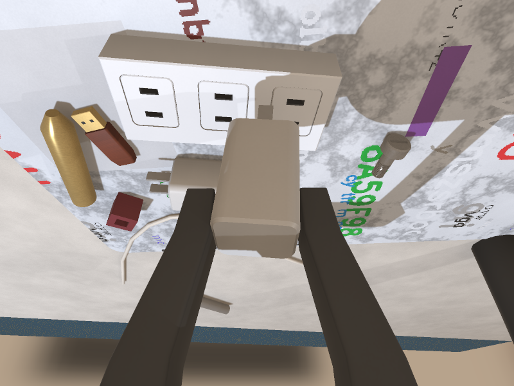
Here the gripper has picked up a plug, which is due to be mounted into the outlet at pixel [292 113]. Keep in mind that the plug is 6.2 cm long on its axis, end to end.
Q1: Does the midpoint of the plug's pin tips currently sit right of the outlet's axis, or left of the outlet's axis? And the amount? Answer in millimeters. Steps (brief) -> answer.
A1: Tip at (265, 117), outlet at (292, 113)
Gap along the axis ≈ 6.6 mm
Pushed straight in, it lands at (265, 108)
Its miss has a component of 26.9 px left
Scale that way ≈ 2.14 px/mm
Offset = 26.9 / 2.14 = 12.6 mm
So: Left, 12.6 mm
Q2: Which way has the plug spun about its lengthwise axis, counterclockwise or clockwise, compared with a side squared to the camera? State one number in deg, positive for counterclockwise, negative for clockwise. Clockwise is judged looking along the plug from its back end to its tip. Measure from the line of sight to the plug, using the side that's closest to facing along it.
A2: 3
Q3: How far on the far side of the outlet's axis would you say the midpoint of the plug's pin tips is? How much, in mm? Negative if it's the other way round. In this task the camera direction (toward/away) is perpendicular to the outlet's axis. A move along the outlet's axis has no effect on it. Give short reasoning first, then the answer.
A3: Tip at (265, 117), outlet at (292, 113)
Gap along the axis ≈ 6.6 mm
Pushed straight in, it lands at (265, 108)
Its miss has a component of 8.2 px toward the camera
Scale that way ≈ 1.72 px/mm
Offset = 8.2 / 1.72 = 4.8 mm
So: -4.8
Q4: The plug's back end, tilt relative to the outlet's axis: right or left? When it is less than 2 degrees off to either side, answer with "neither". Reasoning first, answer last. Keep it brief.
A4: Tip at (265, 117)
50 mm back along its center line: (257, 211)
If it were straight, that would be at (269, 211)
The difference has a component of 11.4 px left
At about 2.82 px/mm, that's 11.4 / 2.82 = 4.0 mm
Its back end leans asin(4.0 / 50) = 5° that way, so its tip points right
So: Left
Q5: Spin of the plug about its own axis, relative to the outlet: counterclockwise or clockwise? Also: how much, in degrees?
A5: Counterclockwise, 6 degrees
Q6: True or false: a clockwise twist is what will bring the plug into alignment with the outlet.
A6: True
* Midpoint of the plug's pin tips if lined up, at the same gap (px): (293, 122)
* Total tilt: 5 degrees
